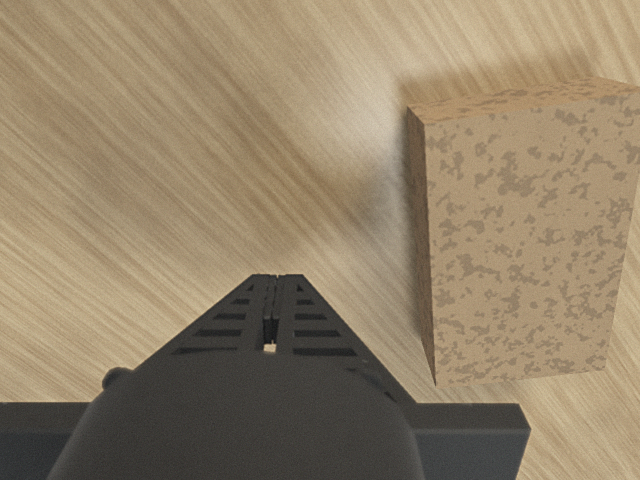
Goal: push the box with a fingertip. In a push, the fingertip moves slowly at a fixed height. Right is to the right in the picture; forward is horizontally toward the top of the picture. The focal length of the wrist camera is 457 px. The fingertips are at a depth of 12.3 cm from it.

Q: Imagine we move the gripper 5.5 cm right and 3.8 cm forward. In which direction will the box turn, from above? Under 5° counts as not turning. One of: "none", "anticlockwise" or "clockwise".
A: clockwise

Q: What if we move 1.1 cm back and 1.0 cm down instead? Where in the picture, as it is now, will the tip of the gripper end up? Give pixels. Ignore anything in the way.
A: (282, 300)
